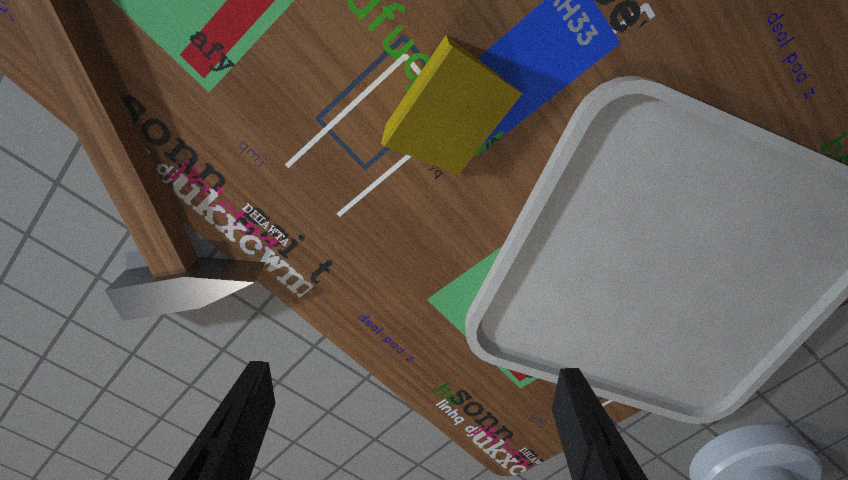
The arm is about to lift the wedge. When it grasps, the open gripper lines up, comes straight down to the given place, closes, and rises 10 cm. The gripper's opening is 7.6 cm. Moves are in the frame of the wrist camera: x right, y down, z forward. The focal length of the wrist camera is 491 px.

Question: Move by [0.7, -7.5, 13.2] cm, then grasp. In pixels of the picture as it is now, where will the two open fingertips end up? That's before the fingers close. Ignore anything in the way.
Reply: [361, 171] and [503, 175]

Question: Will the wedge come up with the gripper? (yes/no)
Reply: no
